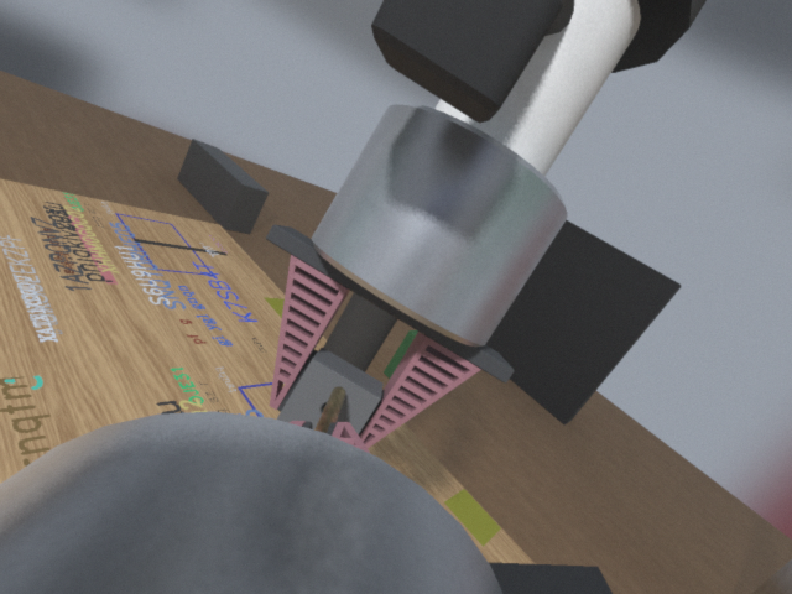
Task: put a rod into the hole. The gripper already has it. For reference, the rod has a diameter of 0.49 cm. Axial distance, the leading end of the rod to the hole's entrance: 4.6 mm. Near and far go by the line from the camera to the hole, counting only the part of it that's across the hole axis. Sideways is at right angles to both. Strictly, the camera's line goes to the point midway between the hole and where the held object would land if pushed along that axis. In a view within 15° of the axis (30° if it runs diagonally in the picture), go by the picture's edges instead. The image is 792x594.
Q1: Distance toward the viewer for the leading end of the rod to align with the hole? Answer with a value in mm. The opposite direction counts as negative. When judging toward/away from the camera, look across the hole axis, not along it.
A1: -9.4
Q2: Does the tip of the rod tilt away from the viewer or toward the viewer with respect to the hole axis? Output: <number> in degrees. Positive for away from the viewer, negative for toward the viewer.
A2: 0
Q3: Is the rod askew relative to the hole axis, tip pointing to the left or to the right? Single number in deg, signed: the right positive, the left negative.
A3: 0
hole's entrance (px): [329, 411]
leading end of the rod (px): [338, 393]
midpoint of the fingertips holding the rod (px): [321, 434]
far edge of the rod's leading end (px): [336, 399]
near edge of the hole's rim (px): [332, 403]
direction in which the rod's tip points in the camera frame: [0.01, -0.14, 0.99]
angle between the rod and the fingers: 3°
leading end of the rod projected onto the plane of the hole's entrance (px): [340, 388]
